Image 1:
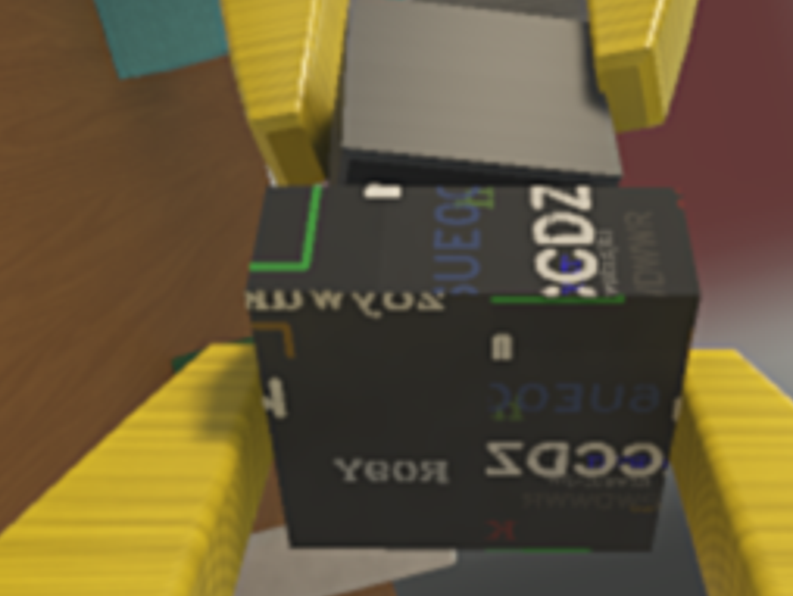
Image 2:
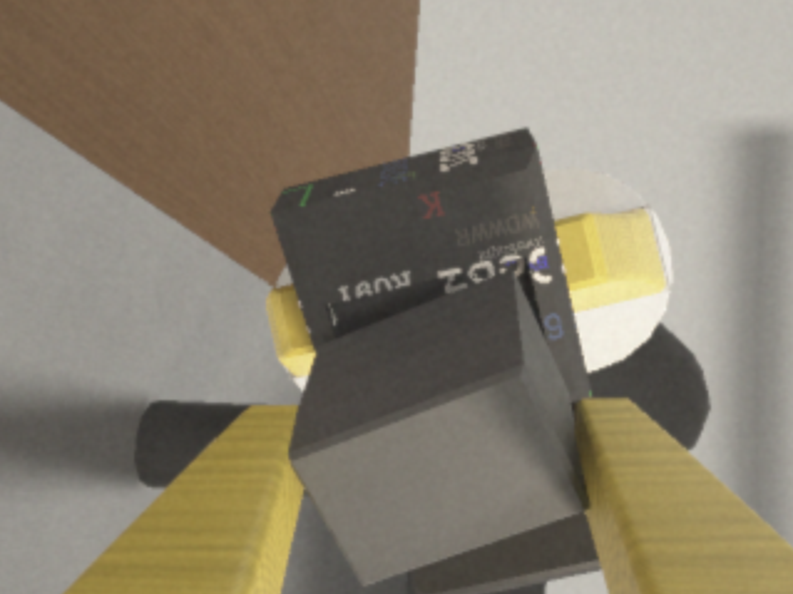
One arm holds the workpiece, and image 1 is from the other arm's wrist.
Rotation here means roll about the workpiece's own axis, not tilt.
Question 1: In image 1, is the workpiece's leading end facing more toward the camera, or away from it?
toward
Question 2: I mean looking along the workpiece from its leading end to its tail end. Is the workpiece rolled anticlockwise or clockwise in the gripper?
clockwise
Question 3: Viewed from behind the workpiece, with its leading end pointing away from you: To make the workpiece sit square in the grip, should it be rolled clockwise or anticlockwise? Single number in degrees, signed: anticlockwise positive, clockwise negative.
-23
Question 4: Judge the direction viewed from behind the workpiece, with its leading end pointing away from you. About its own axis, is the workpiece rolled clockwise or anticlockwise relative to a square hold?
anticlockwise
